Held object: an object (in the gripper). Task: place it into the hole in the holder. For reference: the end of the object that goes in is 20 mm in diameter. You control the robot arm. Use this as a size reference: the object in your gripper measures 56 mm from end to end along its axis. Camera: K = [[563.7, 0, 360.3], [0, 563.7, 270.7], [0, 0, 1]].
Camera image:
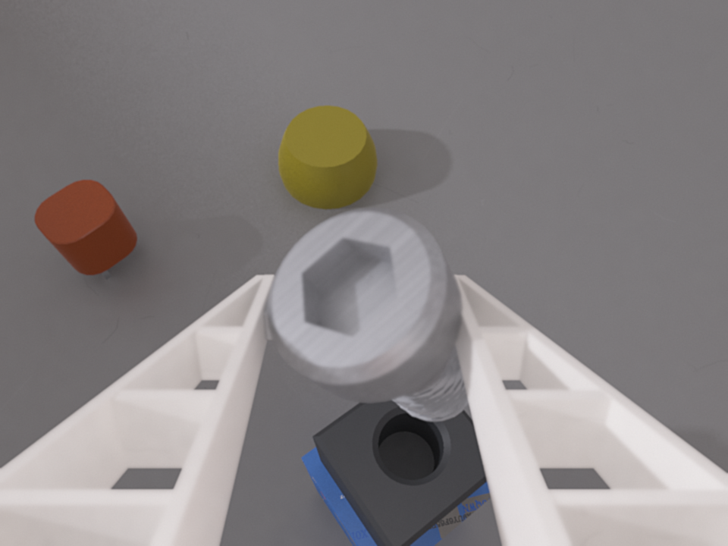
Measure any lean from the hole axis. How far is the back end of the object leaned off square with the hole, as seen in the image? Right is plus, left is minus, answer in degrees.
-21.3°

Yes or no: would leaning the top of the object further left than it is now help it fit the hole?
no

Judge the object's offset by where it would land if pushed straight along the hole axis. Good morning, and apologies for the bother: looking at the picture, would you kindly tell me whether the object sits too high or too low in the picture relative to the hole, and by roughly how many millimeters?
Too high, by 2.9 mm

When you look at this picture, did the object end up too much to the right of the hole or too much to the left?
right

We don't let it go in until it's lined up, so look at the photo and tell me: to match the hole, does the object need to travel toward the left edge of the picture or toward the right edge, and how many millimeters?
Toward the left edge, 1.6 mm
